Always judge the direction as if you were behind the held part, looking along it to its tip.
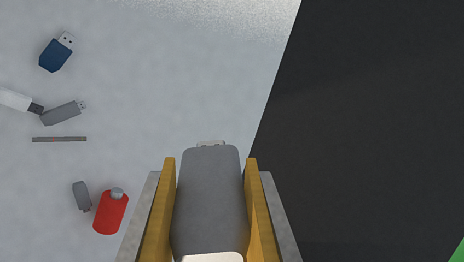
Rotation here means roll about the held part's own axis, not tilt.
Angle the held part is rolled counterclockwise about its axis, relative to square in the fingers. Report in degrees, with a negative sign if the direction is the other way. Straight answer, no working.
+6
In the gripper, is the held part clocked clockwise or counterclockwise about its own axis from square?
Counterclockwise
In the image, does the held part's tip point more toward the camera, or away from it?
Away
